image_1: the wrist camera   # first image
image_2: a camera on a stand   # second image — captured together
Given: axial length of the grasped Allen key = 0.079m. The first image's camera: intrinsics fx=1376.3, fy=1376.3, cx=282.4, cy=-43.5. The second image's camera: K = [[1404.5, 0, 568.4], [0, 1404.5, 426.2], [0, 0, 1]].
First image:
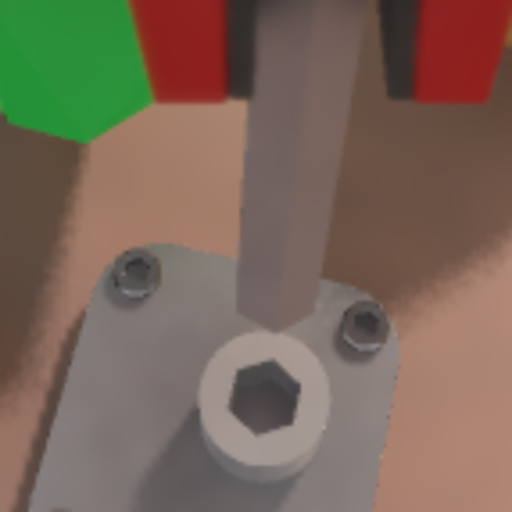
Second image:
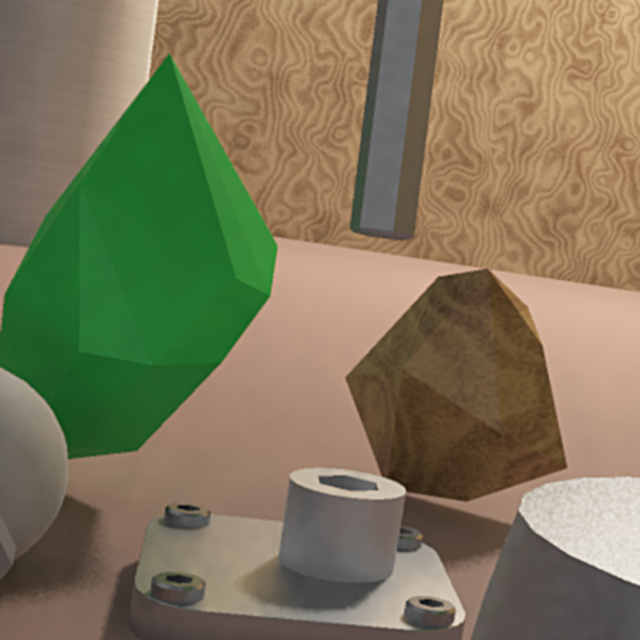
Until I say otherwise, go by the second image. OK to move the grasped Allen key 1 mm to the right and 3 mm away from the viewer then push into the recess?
No. That move goes the wrong way. Tilt the grasped Allen key's upper end 8.2 deg toward the viewer, pivoting on its tip. Roll it 12.9 deg clockwise, as seen from its upper end. Move the grasped Allen key 1 mm to the right and 3 mm toward the viewer. Then guide it straight in.
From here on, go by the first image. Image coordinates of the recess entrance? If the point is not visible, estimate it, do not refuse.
[264, 397]
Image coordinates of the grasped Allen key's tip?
[275, 294]
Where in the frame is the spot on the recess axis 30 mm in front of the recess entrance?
[269, 335]
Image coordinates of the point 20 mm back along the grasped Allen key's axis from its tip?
[285, 203]
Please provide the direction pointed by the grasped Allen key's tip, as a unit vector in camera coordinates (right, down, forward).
[-0.05, 0.61, 0.79]
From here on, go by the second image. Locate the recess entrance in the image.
[348, 483]
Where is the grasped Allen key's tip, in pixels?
[381, 236]
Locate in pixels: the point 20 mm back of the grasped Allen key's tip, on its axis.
[399, 93]
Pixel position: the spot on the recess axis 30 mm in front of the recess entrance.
[379, 274]
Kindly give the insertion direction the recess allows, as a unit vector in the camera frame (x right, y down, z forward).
[-0.17, 0.97, 0.17]
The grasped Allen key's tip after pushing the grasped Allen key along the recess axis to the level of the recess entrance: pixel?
[345, 478]
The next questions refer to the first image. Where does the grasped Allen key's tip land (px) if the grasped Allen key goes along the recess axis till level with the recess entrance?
[268, 373]
